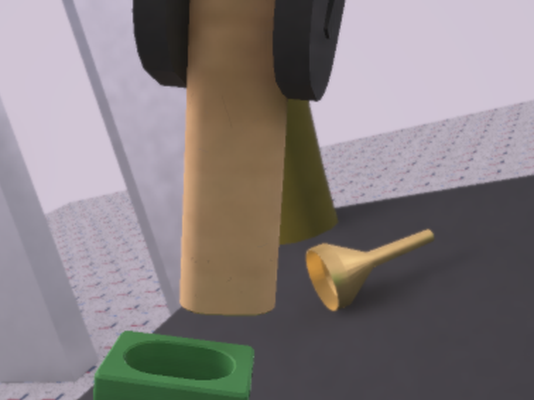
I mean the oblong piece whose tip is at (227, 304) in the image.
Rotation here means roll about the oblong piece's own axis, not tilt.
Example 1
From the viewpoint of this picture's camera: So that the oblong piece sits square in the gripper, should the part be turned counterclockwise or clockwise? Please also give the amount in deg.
clockwise, 22 deg
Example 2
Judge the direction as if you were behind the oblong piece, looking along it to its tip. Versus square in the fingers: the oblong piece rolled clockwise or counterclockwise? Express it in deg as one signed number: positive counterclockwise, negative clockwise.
22
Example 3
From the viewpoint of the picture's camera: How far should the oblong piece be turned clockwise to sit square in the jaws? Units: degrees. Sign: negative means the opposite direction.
22
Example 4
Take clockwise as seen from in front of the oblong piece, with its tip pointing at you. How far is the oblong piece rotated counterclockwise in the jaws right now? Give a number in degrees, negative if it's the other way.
-22
